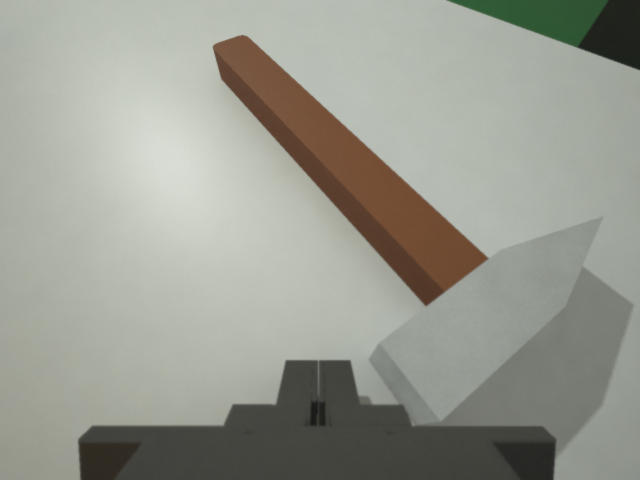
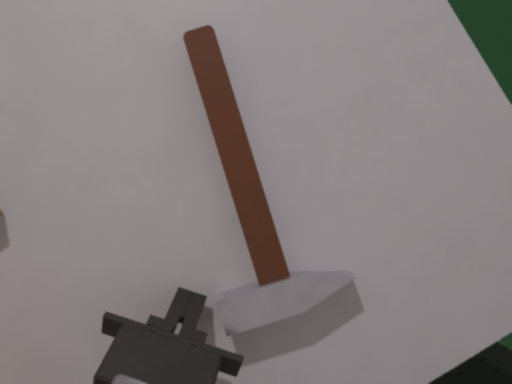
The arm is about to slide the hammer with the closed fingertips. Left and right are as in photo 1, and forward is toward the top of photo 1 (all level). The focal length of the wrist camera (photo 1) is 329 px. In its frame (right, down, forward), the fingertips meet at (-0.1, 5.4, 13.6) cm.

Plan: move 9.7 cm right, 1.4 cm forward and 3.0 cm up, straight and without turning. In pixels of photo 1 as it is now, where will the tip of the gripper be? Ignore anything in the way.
(588, 313)

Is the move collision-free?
No

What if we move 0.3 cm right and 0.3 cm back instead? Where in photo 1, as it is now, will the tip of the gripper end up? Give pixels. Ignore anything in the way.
(324, 378)

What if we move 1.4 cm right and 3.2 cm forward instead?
(349, 297)
